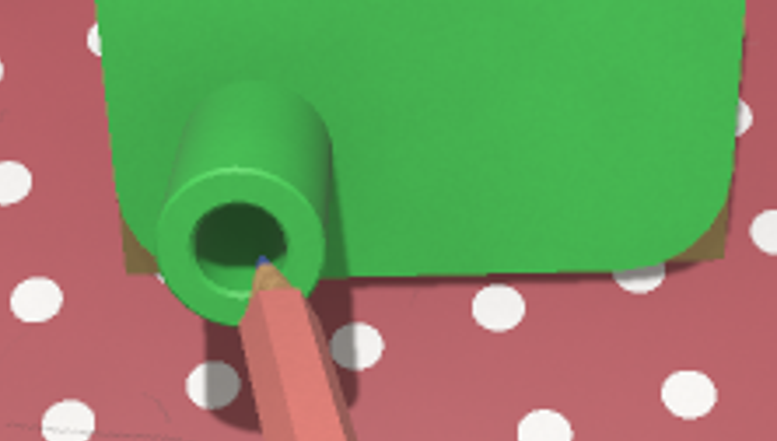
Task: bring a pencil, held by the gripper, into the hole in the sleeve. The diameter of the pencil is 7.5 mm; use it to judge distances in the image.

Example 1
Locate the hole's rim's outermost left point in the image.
(193, 242)

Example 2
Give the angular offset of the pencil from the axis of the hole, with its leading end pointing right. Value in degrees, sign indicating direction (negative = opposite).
-8

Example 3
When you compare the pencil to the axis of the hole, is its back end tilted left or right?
Right

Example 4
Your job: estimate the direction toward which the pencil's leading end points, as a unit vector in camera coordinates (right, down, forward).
[-0.14, -0.50, 0.85]

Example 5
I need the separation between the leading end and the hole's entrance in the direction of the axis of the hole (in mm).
5.2

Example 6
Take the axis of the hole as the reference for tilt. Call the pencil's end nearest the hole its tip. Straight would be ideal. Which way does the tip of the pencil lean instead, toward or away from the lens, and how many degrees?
Away from the lens, 4°

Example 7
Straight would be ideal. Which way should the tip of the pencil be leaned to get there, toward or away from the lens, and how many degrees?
Toward the lens, 4°

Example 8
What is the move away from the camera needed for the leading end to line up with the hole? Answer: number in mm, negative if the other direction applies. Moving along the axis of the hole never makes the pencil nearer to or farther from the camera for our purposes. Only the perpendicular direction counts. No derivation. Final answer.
1.7

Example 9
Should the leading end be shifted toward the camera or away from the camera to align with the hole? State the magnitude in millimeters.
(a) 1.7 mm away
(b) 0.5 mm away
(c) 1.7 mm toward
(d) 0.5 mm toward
a

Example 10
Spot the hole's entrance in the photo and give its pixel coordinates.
(239, 250)

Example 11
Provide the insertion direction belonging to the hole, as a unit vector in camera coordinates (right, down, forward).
[0.02, -0.54, 0.84]

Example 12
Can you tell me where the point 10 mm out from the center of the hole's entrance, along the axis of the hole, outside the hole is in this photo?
(232, 291)
